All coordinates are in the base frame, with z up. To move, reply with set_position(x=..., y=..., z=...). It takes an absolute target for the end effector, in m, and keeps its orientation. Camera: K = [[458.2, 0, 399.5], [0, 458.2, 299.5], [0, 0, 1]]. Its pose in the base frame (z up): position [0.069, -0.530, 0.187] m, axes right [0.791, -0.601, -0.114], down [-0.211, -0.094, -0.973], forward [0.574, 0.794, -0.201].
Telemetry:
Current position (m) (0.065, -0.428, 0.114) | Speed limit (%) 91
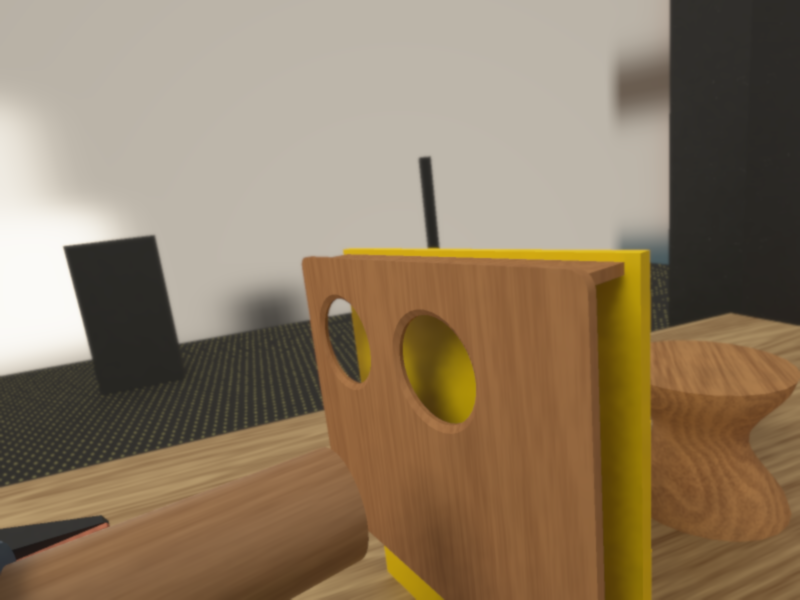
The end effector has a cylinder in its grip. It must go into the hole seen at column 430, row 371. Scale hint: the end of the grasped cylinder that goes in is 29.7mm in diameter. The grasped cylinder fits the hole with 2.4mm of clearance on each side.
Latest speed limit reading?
91%
